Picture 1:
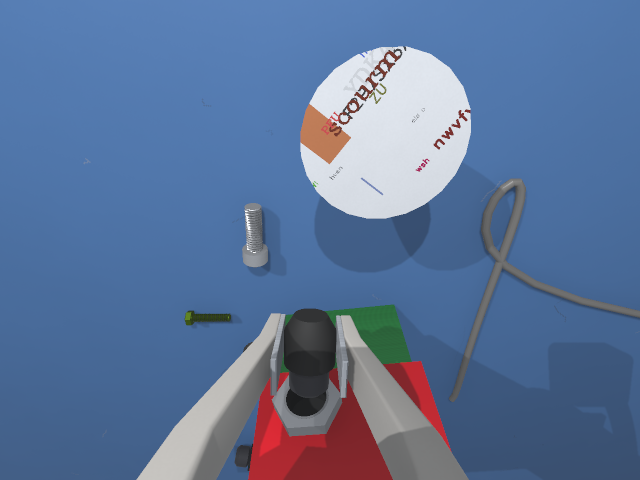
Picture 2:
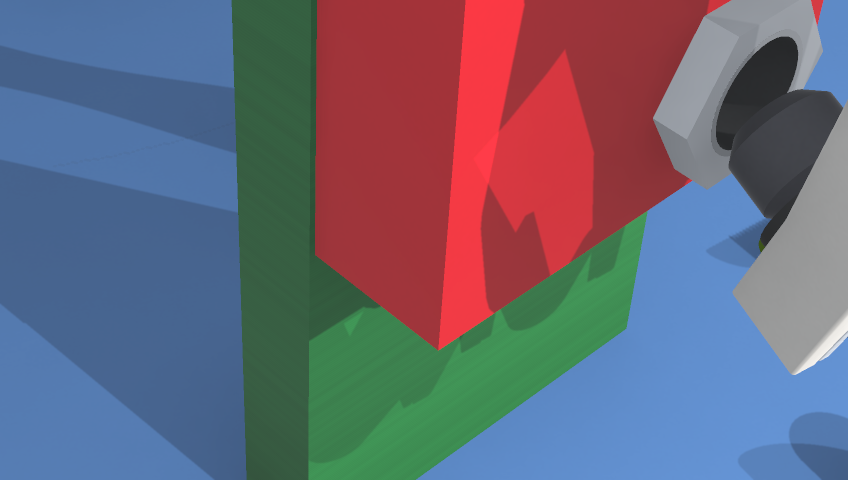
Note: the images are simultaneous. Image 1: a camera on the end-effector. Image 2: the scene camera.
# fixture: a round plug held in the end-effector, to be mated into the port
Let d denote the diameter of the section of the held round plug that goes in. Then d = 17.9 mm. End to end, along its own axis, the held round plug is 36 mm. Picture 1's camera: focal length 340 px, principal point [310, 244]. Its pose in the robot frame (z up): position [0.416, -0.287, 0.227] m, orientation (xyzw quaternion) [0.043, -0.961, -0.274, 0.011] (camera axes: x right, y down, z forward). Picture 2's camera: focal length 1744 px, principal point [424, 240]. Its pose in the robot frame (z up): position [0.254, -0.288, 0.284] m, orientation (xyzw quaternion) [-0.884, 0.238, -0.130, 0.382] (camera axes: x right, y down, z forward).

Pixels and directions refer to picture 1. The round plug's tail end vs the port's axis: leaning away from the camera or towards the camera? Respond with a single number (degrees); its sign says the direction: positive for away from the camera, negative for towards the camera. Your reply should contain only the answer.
18

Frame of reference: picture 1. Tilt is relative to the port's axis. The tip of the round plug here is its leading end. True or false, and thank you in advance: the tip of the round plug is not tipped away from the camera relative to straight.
True

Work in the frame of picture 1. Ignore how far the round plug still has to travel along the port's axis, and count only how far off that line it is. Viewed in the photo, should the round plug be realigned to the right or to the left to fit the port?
Left

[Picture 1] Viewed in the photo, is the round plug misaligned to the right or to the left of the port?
Right

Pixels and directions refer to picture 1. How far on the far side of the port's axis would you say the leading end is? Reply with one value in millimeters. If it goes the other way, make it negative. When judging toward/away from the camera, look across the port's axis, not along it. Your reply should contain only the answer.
0.9

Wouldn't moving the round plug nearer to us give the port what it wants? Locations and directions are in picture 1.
Yes

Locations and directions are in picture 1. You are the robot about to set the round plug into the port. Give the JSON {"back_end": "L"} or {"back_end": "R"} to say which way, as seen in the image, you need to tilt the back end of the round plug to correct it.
{"back_end": "L"}

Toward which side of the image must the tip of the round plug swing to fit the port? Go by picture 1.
Right
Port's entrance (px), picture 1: [306, 397]
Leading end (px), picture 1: [308, 389]
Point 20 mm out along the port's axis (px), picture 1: [299, 368]
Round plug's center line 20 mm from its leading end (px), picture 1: [309, 348]
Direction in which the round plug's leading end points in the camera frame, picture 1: [-0.03, 0.98, 0.21]
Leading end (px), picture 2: [769, 117]
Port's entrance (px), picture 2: [757, 93]
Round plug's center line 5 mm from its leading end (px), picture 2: [790, 144]
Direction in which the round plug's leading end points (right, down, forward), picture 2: [-0.52, -0.79, 0.32]
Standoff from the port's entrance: 3.8 mm
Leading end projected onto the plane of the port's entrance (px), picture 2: [748, 105]
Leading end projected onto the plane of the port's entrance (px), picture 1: [309, 394]

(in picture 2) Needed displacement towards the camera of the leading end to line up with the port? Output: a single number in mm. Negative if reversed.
-0.5
